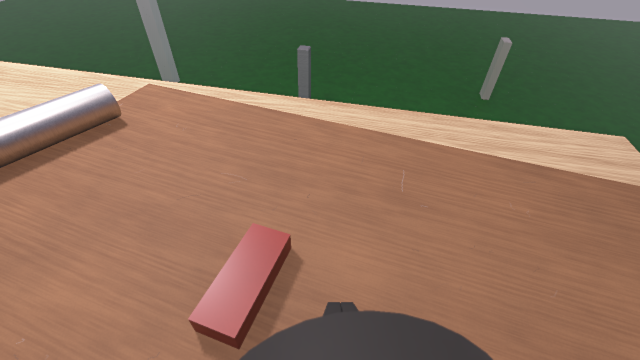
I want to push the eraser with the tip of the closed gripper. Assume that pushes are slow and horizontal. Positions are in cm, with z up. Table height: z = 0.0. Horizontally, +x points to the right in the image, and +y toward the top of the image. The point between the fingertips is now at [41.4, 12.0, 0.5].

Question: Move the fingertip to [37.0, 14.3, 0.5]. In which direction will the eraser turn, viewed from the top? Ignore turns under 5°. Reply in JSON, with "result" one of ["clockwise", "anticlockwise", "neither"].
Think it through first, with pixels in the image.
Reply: The push goes from [340, 309] to [255, 266].
In the image, it goes mostly left.
The center of mass is at [246, 278].
The push's line passes above the center of mass.
Pushing left, above the center of mass, turns it counterclockwise.
Answer: {"result": "anticlockwise"}

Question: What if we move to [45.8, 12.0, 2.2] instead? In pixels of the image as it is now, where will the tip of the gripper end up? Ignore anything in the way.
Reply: [438, 293]

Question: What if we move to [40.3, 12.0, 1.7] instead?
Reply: [317, 297]
